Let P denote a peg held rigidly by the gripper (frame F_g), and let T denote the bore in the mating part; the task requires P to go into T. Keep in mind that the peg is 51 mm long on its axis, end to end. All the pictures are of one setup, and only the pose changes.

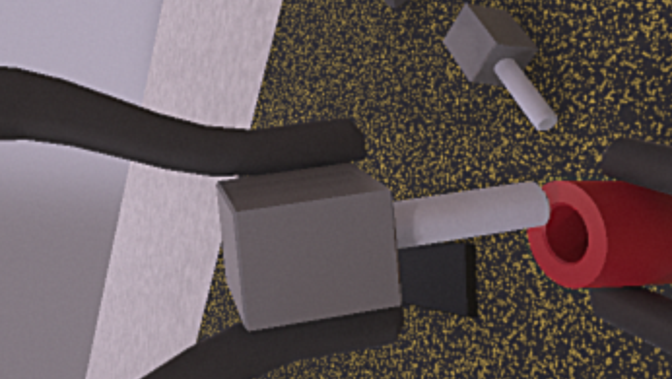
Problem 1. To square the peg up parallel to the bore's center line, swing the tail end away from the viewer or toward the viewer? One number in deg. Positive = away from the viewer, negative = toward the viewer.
-11

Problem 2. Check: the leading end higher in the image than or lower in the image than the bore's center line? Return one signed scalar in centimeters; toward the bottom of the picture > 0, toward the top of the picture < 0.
-0.5
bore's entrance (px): (563, 233)

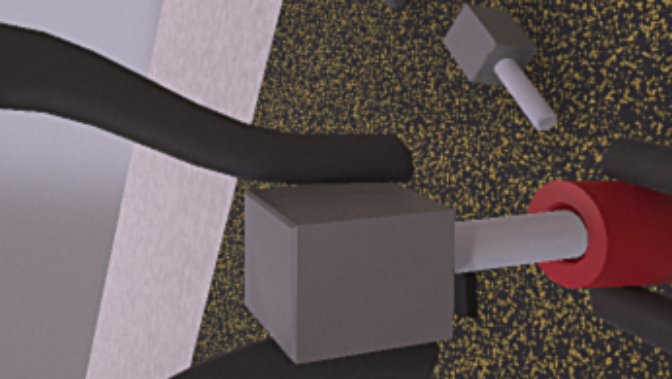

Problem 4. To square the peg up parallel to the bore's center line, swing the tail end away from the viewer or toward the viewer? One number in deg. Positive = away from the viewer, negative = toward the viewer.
0

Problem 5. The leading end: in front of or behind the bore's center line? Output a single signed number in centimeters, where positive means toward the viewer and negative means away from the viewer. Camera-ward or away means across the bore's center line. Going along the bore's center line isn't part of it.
0.5
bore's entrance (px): (563, 233)

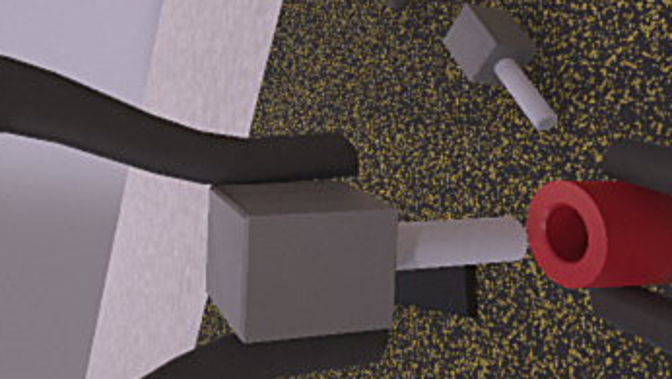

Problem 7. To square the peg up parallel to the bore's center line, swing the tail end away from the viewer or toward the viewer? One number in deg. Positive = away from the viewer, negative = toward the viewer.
0

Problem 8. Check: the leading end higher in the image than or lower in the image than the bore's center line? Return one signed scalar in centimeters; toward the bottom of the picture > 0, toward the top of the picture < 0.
0.1

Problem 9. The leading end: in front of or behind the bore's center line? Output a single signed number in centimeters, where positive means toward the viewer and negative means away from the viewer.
-0.4
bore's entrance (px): (563, 233)

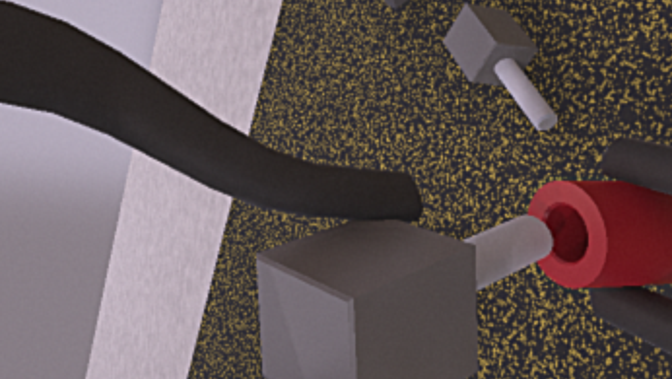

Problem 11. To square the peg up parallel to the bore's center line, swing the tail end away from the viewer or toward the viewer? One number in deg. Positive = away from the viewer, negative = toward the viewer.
16

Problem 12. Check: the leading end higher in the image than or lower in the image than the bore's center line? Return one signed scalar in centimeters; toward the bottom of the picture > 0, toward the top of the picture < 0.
0.0

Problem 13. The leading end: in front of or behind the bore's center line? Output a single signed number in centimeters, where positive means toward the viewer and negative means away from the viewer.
-0.2
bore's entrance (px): (563, 233)

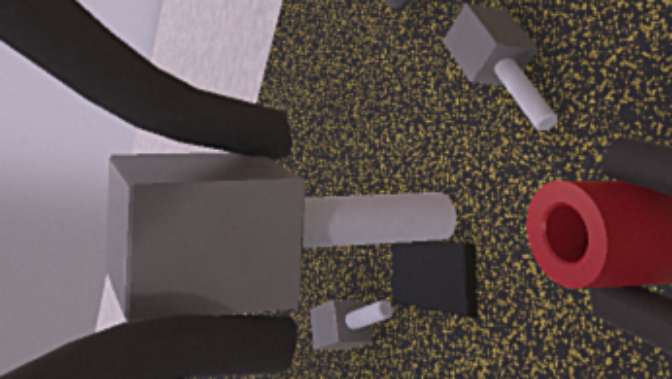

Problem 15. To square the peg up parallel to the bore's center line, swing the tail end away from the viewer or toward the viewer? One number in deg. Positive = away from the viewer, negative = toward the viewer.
0

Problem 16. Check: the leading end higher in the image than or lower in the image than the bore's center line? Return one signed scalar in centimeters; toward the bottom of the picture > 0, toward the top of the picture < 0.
-0.3

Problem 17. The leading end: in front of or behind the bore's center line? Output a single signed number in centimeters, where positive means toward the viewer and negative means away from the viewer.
0.1
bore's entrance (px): (563, 233)

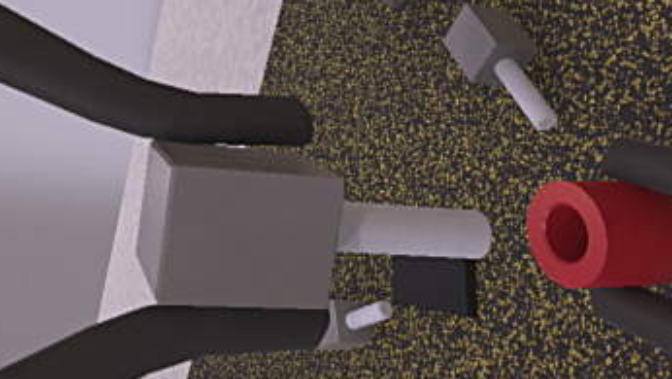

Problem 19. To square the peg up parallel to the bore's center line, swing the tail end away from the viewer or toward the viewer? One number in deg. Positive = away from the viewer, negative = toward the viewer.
0

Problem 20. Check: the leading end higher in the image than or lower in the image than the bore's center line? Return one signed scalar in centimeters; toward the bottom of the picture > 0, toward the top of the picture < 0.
0.0

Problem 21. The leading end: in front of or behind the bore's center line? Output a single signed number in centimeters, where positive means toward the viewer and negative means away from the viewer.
0.3
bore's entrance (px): (563, 233)

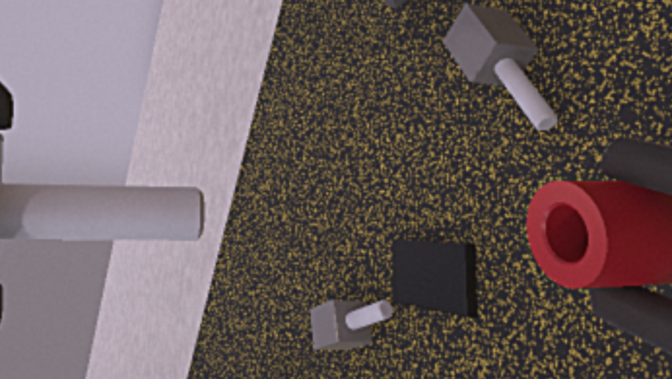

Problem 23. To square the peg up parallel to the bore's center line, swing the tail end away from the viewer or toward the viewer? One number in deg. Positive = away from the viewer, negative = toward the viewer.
-7

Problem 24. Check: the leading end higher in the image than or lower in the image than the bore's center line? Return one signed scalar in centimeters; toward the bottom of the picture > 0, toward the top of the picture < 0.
-0.4

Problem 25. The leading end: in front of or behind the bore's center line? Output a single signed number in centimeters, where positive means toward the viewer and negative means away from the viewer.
0.4
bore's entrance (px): (563, 233)

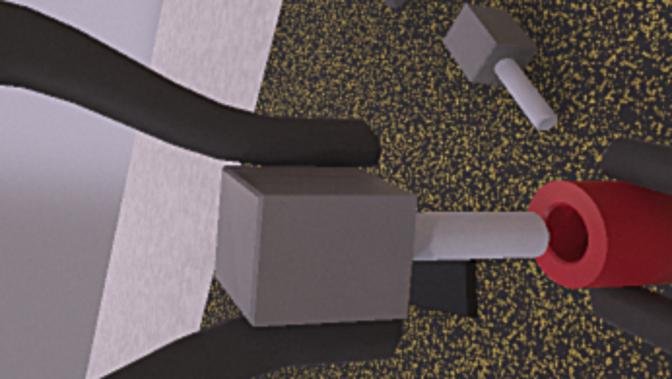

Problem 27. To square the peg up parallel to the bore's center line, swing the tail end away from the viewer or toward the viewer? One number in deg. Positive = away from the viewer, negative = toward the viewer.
0

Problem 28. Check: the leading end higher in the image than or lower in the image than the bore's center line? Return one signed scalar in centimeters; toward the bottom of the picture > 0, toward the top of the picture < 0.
0.0

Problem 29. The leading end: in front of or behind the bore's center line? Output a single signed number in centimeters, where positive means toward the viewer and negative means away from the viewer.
0.0
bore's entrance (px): (563, 233)
